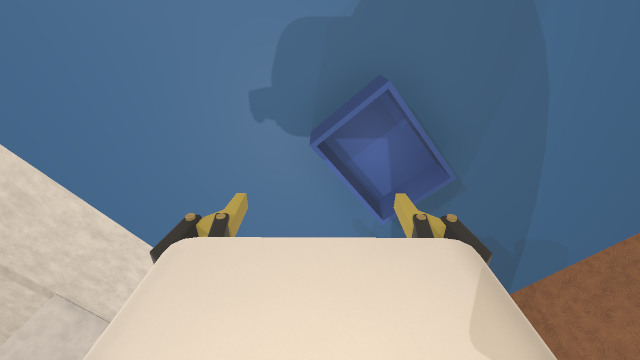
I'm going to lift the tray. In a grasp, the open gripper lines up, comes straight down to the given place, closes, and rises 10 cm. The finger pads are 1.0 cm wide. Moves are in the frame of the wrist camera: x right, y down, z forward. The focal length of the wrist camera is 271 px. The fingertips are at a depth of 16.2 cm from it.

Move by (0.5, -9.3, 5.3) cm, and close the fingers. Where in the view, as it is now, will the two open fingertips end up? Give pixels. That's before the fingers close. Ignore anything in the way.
(272, 78) and (383, 78)

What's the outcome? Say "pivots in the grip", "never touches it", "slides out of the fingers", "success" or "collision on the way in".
collision on the way in
